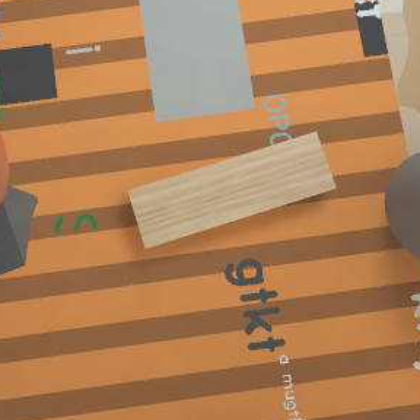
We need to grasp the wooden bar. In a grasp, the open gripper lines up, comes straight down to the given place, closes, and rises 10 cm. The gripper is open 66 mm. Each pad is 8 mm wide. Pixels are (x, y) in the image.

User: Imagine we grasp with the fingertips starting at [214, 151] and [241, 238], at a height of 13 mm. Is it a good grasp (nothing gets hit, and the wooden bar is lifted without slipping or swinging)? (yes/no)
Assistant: yes
